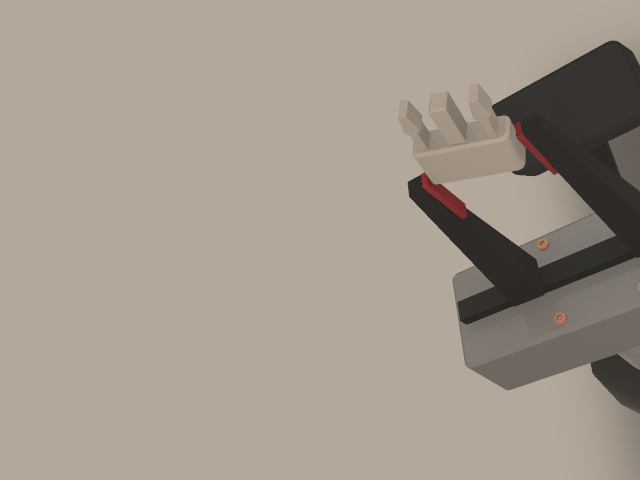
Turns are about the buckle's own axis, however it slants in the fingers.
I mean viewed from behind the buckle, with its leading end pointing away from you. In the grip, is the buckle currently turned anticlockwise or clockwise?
Anticlockwise
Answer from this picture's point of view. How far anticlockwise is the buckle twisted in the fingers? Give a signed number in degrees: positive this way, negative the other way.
-11.9
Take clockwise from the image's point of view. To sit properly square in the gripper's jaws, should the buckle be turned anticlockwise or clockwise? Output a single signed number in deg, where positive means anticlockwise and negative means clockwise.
11.9
